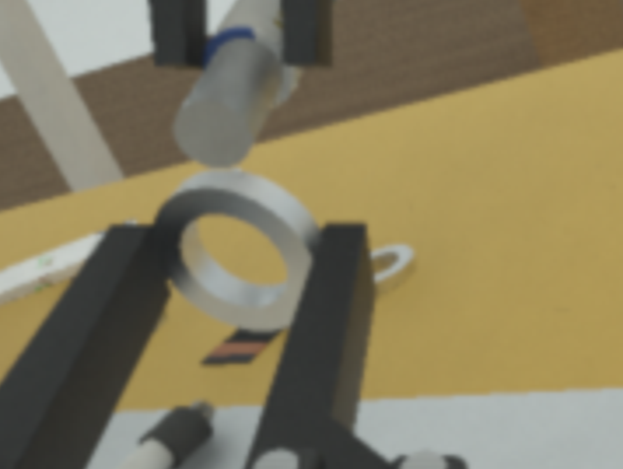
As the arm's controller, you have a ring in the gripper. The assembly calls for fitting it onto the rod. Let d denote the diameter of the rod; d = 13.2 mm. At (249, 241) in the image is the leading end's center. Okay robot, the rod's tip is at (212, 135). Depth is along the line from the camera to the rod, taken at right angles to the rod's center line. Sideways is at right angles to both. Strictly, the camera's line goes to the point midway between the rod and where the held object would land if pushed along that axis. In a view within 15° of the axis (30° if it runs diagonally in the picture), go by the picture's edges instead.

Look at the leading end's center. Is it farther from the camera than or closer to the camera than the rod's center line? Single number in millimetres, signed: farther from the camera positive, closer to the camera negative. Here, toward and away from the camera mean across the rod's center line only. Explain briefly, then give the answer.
Leading end at (249, 241), rod at (212, 135)
Gap along the axis ≈ 31.8 mm
Pushed straight on, it lands at (297, 132)
Its miss has a component of 39.2 px closer to the camera
Scale that way ≈ 4.96 px/mm
Offset = 39.2 / 4.96 = 7.9 mm
Answer: -7.9
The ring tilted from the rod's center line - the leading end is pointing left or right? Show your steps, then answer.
Leading end at (249, 241)
10 mm back along its center line: (217, 283)
If it were straight, that would be at (231, 284)
The difference has a component of 12.8 px left
At about 7.57 px/mm, that's 12.8 / 7.57 = 1.7 mm
Its tail end leans asin(1.7 / 10) = 10° that way, so its leading end points right
Answer: right
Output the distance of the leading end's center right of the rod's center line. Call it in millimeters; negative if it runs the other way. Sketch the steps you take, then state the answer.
Leading end at (249, 241), rod at (212, 135)
Gap along the axis ≈ 31.8 mm
Pushed straight on, it lands at (297, 132)
Its miss has a component of 74.2 px right
Scale that way ≈ 6.2 px/mm
Offset = 74.2 / 6.2 = 12.0 mm
Answer: 12.0
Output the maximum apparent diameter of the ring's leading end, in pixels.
176
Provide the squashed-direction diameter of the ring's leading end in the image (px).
121
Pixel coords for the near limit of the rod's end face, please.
(226, 105)
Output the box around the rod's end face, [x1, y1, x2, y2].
[173, 100, 252, 168]
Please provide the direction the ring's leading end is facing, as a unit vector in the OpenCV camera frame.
[0.23, -0.57, 0.79]
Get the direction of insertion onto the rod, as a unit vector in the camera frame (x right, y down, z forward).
[0.02, -0.58, 0.82]
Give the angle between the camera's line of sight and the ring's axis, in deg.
46
